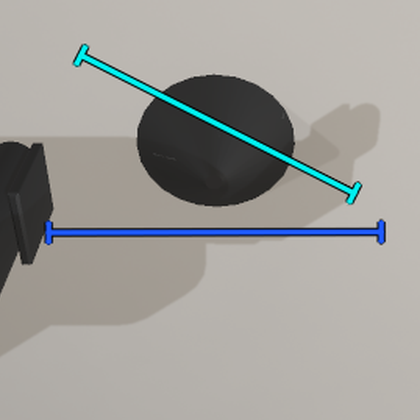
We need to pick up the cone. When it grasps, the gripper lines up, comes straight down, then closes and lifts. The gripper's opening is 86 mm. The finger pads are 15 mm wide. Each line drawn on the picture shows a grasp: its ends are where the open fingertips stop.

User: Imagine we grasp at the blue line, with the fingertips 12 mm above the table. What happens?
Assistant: The fingers miss it, and close on air.
